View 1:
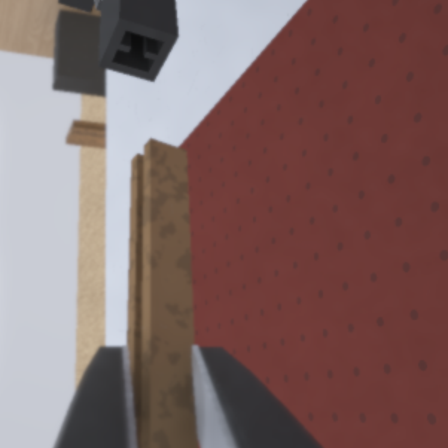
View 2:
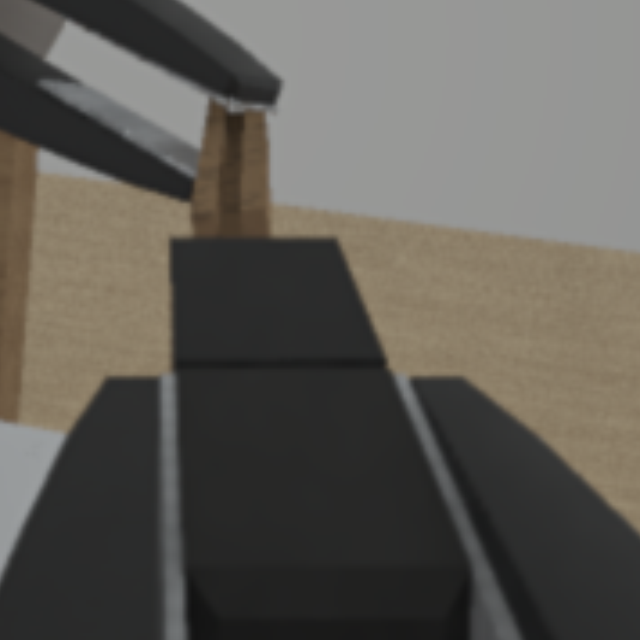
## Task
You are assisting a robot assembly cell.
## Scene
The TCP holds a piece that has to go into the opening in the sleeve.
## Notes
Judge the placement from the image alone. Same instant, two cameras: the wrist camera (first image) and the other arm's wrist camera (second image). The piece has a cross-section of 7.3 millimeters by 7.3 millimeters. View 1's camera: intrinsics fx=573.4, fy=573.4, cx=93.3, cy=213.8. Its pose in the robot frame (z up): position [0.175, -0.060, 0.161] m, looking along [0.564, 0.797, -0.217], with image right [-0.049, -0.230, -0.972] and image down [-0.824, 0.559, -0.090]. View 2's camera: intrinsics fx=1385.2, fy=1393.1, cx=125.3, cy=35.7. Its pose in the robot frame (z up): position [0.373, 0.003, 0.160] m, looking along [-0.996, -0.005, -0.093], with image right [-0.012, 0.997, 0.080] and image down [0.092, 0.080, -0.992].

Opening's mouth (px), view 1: (137, 52)
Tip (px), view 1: (158, 155)
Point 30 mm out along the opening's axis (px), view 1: (140, 162)
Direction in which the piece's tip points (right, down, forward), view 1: [0.05, -0.85, 0.52]
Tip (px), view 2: (231, 247)
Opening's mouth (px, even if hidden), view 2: (252, 316)
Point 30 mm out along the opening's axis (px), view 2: (230, 202)
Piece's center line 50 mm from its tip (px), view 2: (238, 125)
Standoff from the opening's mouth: 27.1 mm
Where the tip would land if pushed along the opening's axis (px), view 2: (251, 360)
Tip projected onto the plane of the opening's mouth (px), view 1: (153, 56)
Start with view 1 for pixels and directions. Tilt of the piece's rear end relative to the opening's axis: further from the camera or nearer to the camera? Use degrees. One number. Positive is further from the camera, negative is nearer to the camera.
3.9
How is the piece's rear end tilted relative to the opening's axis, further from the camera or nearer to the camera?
Further
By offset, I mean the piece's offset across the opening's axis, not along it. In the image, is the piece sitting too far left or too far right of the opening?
Right
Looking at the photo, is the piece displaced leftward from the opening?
No
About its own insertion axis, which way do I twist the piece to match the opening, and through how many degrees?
Counterclockwise, through 6.3 degrees.
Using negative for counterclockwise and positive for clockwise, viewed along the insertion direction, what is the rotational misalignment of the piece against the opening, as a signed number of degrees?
+6.3°
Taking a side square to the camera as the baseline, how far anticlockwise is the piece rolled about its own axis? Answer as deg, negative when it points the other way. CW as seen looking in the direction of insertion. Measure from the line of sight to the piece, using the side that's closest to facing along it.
-30.2
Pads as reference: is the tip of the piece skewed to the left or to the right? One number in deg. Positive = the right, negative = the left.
2.5
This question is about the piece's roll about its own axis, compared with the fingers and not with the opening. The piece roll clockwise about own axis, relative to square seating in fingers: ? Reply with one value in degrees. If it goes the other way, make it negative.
25.7
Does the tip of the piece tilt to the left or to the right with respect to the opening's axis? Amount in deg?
Right, 1.7°
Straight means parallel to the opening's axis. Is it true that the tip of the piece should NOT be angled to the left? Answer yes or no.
no
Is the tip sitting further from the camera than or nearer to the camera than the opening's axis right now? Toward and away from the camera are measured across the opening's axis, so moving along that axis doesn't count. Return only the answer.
Further
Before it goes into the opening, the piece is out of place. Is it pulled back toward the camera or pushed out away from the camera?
Pushed out
